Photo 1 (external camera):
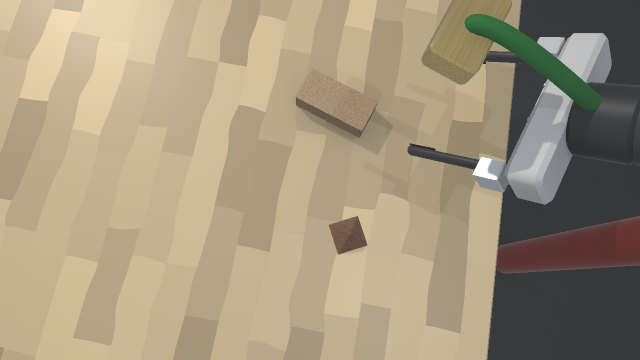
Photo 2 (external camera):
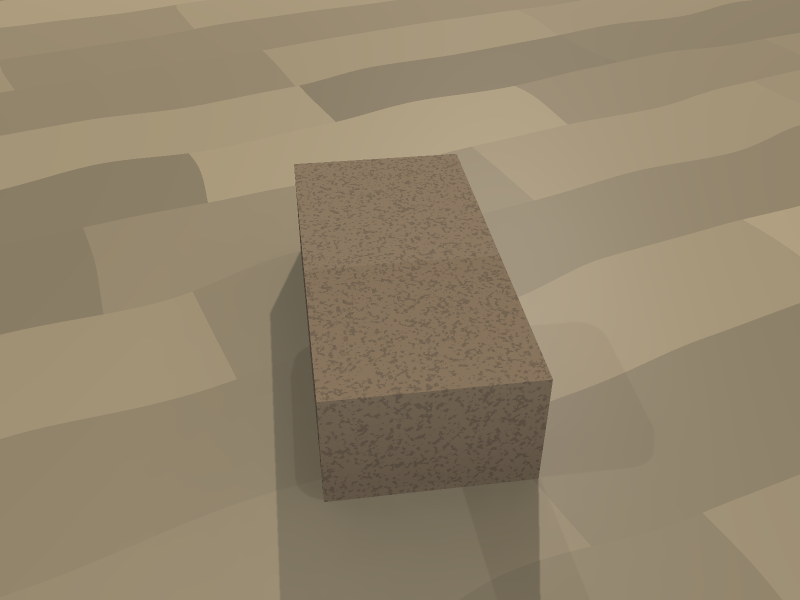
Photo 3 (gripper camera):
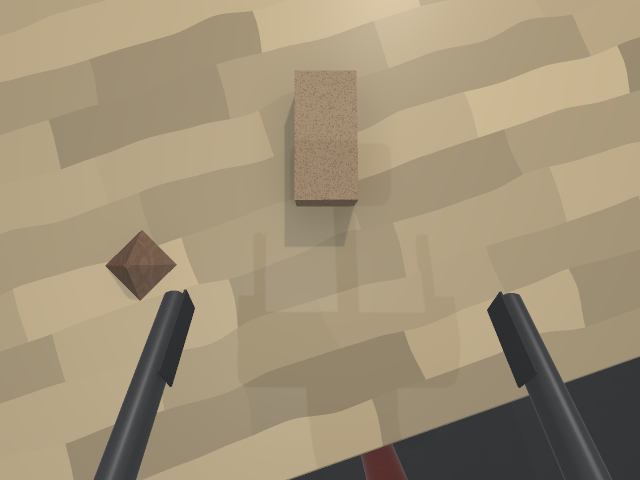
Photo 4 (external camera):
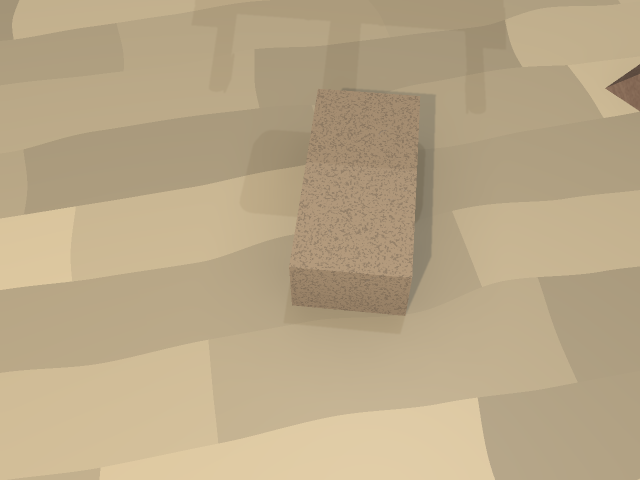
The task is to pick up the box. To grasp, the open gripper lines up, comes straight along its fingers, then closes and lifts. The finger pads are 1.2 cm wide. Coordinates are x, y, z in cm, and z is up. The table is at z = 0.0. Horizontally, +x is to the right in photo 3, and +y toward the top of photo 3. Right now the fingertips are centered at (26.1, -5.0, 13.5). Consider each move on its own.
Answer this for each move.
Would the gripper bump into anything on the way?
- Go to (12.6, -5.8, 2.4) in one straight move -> No
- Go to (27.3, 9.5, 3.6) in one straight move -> No
